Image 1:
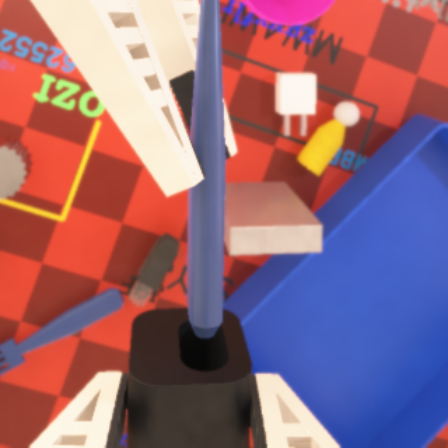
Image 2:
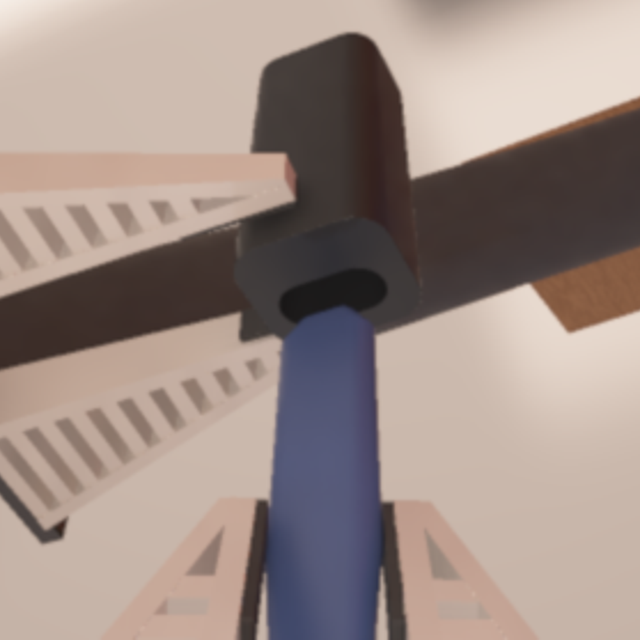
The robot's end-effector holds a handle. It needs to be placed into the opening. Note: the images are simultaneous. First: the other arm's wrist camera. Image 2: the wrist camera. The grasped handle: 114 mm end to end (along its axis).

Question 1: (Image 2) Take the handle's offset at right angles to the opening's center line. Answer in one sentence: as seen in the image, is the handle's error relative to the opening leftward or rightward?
Its error is leftward.
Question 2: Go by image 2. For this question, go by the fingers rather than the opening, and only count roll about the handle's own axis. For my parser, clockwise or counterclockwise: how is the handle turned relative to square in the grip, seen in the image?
counterclockwise
